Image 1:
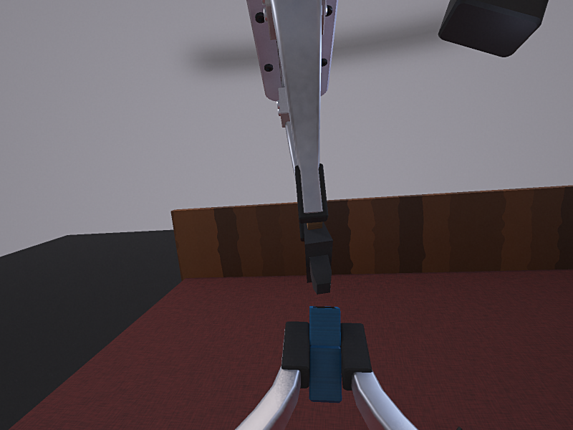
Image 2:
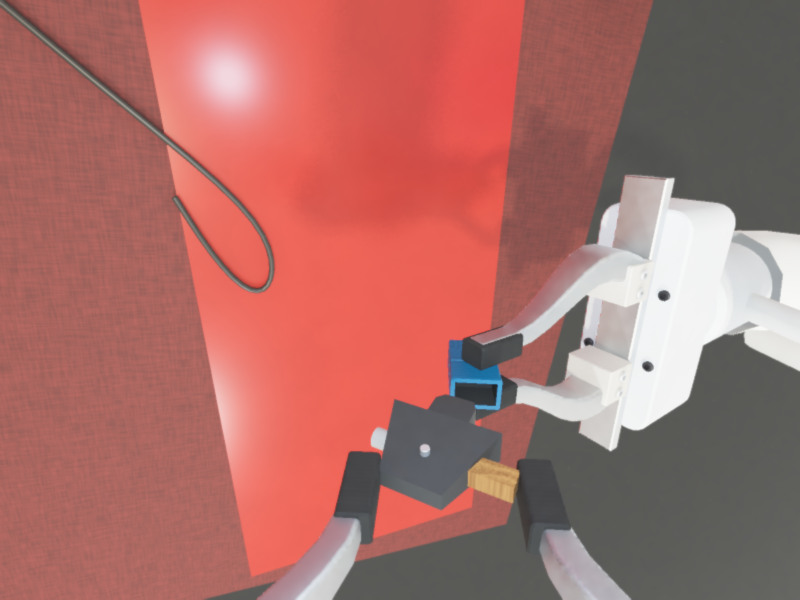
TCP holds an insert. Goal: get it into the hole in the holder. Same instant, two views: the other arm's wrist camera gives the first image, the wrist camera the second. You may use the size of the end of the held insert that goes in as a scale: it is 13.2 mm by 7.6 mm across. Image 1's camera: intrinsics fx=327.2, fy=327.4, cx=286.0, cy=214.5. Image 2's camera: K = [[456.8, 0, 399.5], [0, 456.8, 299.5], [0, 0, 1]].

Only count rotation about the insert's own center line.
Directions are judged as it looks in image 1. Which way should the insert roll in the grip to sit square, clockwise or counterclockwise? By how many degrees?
Counterclockwise, 2.1 degrees
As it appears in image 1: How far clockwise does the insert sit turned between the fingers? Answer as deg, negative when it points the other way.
2.1
